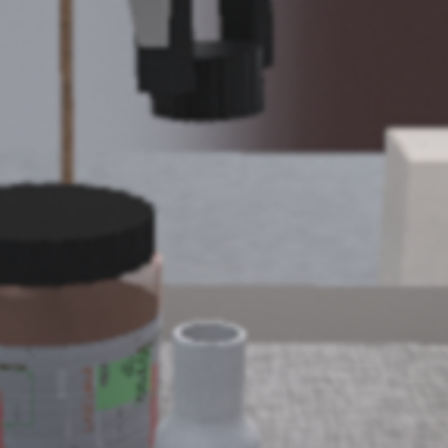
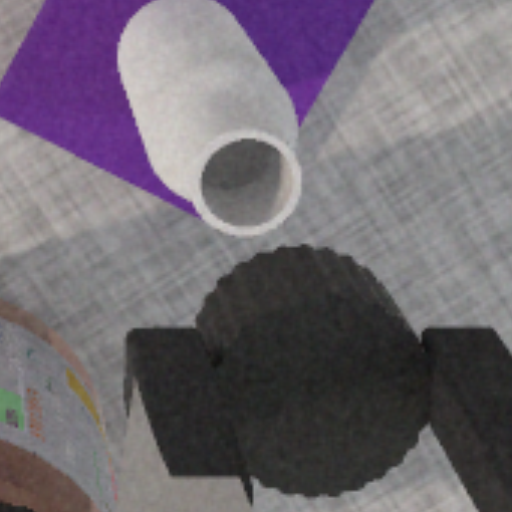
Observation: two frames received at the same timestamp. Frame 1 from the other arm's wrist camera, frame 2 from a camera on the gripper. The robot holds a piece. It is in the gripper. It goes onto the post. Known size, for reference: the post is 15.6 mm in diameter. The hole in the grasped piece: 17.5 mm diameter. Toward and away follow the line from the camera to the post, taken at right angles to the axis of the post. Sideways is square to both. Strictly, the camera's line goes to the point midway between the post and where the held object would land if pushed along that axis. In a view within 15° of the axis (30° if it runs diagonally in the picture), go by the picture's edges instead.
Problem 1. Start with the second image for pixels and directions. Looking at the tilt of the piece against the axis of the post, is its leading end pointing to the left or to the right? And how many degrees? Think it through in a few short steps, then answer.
Leading end at (295, 342)
10 mm back along its center line: (315, 384)
If it were straight, that would be at (313, 381)
The difference has a component of 0.7 px to the right
At about 9.55 px/mm, that's 0.7 / 9.55 = 0.1 mm
Its back end leans asin(0.1 / 10) = 1° that way, so its leading end points to the left
So: left, 1°

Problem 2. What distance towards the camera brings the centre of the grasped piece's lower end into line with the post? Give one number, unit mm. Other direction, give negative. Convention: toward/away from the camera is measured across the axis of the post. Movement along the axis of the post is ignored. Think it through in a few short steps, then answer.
The second image: leading end at (295, 342), post at (246, 183)
The first image: leading end at (207, 111), post at (209, 332)
Let g be the gap along the axis, d the offset away from the second image's camera, and s the offset to the right in the second image
s ≈ -3.2 mm
In the second image it looks 18.0 mm out along the axis: 0.35 g + 0.94 d + 0.02 s = 18.0
In the first image it looks 45.5 mm out along the axis: 0.94 g + 0.03 d - 0.34 s = 45.5
Solving: g = 47.2 mm, d = 1.6 mm
So: 1.6
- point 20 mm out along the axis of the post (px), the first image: (211, 242)
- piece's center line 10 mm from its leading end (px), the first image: (206, 62)
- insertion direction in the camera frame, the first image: [-0.01, 0.96, 0.29]
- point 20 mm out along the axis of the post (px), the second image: (272, 233)
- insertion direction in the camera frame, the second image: [0.00, -0.21, 0.98]
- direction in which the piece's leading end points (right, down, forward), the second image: [-0.03, -0.24, 0.97]
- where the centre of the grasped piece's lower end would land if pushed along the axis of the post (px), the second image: (231, 203)
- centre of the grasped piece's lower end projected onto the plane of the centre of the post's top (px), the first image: (203, 327)
